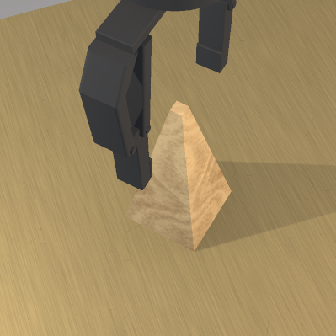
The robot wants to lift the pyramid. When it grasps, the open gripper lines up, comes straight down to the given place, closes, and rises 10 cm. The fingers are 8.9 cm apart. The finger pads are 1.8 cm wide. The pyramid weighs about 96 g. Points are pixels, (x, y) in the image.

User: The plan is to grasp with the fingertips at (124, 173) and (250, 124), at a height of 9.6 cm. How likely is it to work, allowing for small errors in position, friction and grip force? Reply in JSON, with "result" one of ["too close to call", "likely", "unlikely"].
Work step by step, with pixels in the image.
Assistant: Way in: clear.
The fingers overlap it by 2.2 cm from their tips.
They meet a corner or a slope.
That's too steep for friction to hold.
Answer: {"result": "unlikely"}
